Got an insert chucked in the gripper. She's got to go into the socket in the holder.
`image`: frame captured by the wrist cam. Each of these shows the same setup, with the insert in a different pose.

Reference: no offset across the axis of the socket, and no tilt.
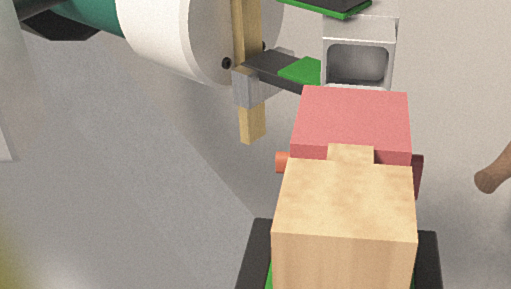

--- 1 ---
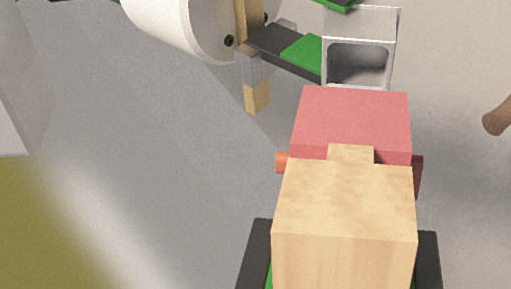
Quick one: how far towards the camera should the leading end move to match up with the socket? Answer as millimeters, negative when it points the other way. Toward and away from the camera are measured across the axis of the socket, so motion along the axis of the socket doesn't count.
-4
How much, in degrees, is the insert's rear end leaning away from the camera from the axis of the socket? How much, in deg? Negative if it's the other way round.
-10
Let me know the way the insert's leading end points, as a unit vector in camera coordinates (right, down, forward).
[0.06, -0.63, 0.78]
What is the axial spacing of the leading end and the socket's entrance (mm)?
25 mm

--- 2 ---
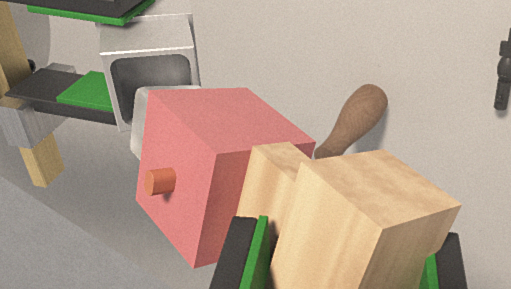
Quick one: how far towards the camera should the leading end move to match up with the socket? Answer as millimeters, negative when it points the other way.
3
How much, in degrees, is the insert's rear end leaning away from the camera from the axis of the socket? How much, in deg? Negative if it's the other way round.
1
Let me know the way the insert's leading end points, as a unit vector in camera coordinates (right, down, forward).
[-0.65, -0.56, 0.52]
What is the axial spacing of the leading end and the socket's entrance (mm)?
5 mm

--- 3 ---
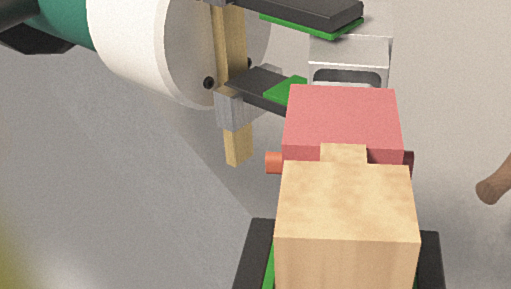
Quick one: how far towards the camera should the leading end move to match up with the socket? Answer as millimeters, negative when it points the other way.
0
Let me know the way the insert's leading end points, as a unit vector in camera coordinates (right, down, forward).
[0.01, -0.64, 0.77]
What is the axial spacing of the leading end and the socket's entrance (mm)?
3 mm

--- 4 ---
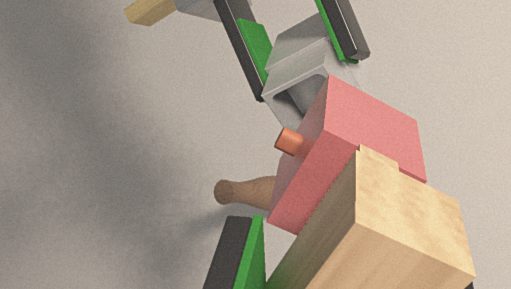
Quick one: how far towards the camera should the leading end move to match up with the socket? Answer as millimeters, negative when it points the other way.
-9
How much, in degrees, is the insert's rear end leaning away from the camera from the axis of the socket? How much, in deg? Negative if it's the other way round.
-1
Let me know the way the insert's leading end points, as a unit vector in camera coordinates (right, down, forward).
[0.03, -0.62, 0.79]
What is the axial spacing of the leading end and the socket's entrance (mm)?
12 mm

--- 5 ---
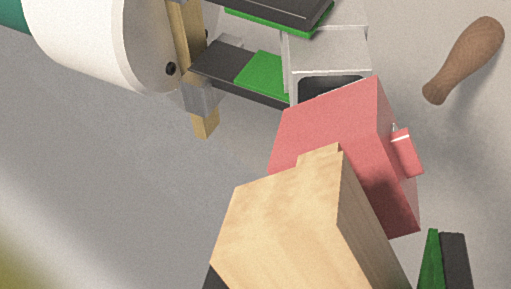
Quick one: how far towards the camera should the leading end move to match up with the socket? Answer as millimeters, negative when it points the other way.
0
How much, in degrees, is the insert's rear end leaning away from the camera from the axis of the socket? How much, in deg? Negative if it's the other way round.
-17
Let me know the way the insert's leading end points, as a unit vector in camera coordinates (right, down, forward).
[0.06, -0.63, 0.78]
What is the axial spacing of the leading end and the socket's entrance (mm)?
4 mm

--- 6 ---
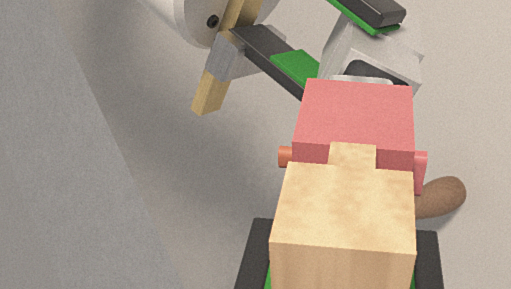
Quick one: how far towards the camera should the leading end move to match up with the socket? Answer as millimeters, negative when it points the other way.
-1
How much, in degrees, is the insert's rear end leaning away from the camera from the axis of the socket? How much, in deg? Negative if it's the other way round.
3
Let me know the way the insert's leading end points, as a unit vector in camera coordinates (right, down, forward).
[0.08, -0.66, 0.74]
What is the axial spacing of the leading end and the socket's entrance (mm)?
2 mm

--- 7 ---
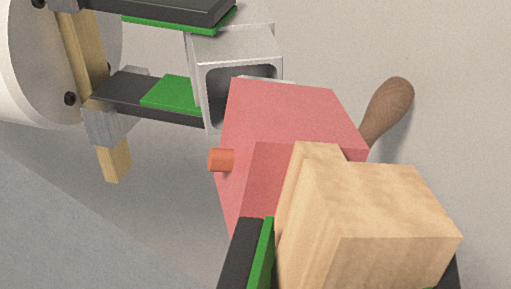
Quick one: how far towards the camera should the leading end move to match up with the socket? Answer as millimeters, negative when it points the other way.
2
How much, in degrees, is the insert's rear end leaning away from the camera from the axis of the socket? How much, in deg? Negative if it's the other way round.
-1
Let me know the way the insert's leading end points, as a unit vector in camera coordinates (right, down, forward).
[-0.31, -0.64, 0.70]
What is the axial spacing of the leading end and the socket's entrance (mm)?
1 mm
